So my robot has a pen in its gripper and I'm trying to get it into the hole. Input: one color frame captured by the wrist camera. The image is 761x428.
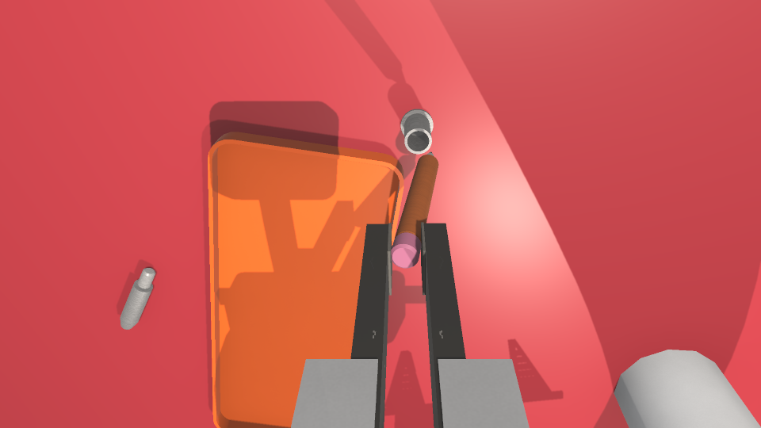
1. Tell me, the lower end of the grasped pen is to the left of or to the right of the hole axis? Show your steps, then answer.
Leading end at (430, 152), hole at (418, 141)
Gap along the axis ≈ 10.2 mm
Pushed straight in, it lands at (430, 145)
Its miss has a component of 11.4 px to the right
Scale that way ≈ 1.91 px/mm
Offset = 11.4 / 1.91 = 6.0 mm
=> Right
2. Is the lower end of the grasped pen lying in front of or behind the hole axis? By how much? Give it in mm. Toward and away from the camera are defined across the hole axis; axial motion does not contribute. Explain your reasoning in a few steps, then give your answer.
Leading end at (430, 152), hole at (418, 141)
Gap along the axis ≈ 10.2 mm
Pushed straight in, it lands at (430, 145)
Its miss has a component of 5.3 px away from the viewer
Scale that way ≈ 1.79 px/mm
Offset = 5.3 / 1.79 = 3.0 mm
=> 3.0 mm behind
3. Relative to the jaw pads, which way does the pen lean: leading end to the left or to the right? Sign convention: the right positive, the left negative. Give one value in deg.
8
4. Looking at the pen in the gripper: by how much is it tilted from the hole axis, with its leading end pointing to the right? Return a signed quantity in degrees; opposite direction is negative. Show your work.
Leading end at (430, 152)
50 mm back along its center line: (419, 197)
If it were straight, that would be at (436, 197)
The difference has a component of 17.2 px to the left
At about 2.36 px/mm, that's 17.2 / 2.36 = 7.3 mm
Its tail end leans asin(7.3 / 50) = 8° that way, so its leading end points to the right
=> 8
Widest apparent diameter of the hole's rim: 22 px
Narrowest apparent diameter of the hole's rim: 20 px
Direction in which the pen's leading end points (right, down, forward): [0.18, -0.48, 0.86]
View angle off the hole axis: 21 degrees
